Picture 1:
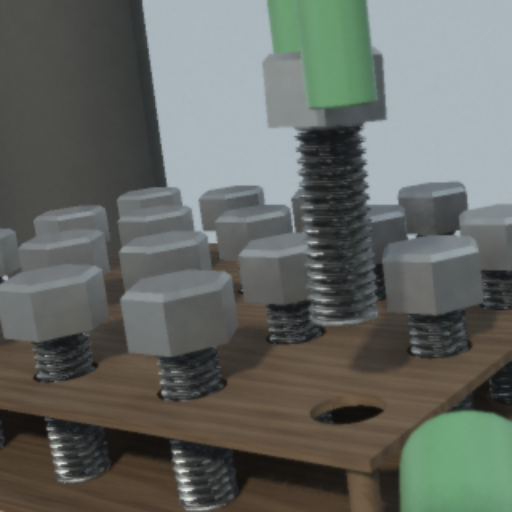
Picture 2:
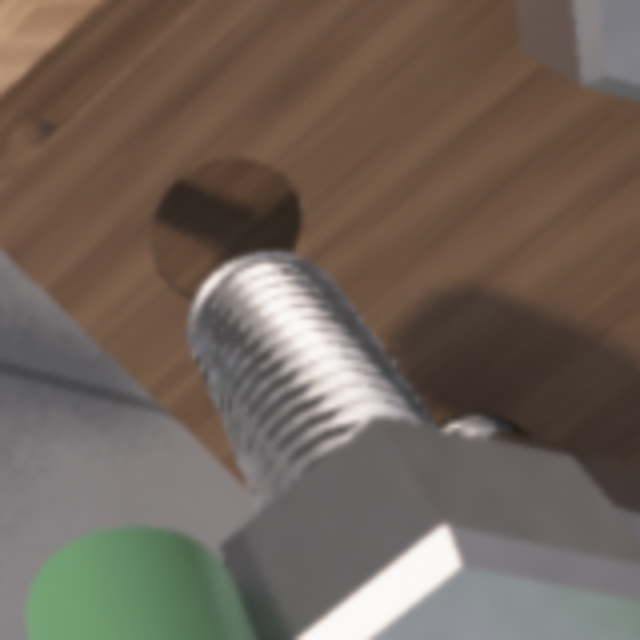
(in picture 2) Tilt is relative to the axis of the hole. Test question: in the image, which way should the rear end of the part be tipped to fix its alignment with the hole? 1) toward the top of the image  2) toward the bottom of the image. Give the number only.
1
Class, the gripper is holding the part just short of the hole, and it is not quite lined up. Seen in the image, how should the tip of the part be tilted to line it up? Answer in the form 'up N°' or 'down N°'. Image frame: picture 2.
down 2°
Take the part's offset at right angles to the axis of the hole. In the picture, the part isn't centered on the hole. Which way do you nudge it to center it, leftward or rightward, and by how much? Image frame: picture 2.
Rightward, 0.9 mm
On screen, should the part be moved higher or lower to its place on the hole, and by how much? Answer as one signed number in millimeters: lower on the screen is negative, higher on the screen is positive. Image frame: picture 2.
+1.0 mm
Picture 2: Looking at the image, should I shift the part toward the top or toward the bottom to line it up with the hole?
Shift it toward the top of the image.
